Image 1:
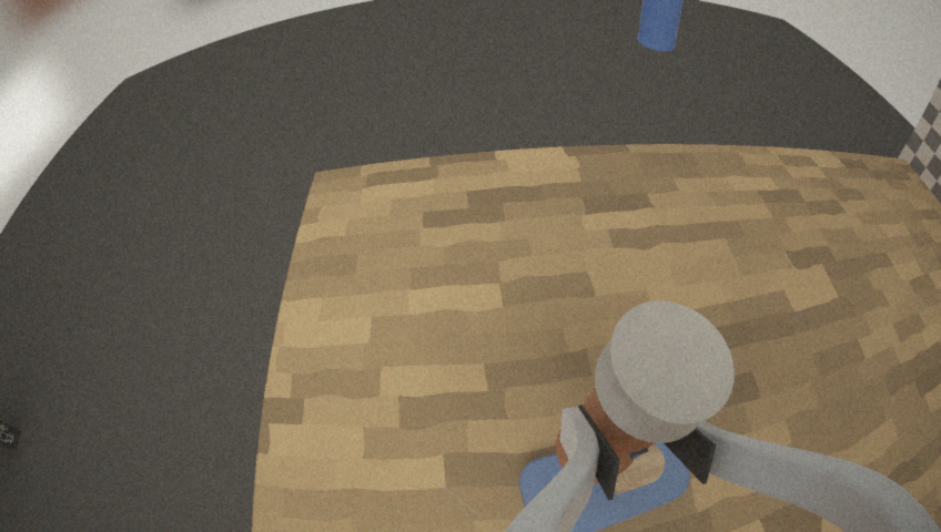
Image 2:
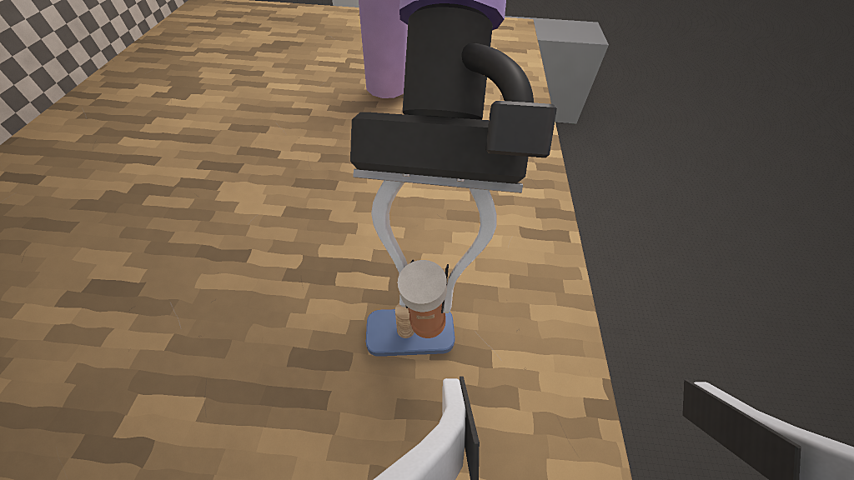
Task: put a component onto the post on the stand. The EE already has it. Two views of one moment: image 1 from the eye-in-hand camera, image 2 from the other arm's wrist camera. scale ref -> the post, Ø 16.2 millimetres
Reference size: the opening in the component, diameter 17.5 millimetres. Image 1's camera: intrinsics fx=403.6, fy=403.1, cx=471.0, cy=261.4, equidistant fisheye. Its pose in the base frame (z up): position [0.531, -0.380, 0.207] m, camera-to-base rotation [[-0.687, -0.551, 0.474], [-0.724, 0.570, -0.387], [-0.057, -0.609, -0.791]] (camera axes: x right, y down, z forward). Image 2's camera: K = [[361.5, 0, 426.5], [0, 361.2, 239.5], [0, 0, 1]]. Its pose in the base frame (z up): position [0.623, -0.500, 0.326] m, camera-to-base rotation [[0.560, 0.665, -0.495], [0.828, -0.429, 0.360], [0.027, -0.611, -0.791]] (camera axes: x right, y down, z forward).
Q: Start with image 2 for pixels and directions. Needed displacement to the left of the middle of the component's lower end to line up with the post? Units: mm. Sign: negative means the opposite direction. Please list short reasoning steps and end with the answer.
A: Leading end at [428, 321], post at [405, 310]
Gap along the axis ≈ 3.5 mm
Pushed straight on, it lands at [428, 323]
Its miss has a component of 23.1 px to the right
Scale that way ≈ 1.24 px/mm
Offset = 23.1 / 1.24 = 18.6 mm
Answer: +18.6
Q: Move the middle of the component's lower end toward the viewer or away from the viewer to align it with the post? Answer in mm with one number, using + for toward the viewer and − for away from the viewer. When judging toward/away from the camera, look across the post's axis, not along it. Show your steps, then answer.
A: Image 2: leading end at [428, 321], post at [405, 310]
Image 1: leading end at [592, 447], post at [645, 462]
Let g be the gap along the axis, d the offset away from image 2's camera, and s the offset to the right in image 2
s ≈ 18.6 mm
In image 2 it looks -9.7 mm out along the axis: 0.45 g + 0.89 d - 0.06 s = -9.7
In image 1 it looks -14.0 mm across the axis (down is positive): 0.99 d - 0.15 s = -14.0
Solving: g = 3.3 mm, d = -11.3 mm
Answer: -11.3
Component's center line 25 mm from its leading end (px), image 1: [615, 424]
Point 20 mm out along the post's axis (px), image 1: [664, 452]
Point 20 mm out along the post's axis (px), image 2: [404, 298]
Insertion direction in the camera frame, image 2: [-0.03, 0.61, 0.79]
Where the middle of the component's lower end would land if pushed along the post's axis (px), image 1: [590, 449]
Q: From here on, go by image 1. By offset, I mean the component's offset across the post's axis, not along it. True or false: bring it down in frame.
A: True
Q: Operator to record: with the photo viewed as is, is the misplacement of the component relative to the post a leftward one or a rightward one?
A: Leftward
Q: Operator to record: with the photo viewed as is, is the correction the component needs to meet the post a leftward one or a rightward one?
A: Rightward
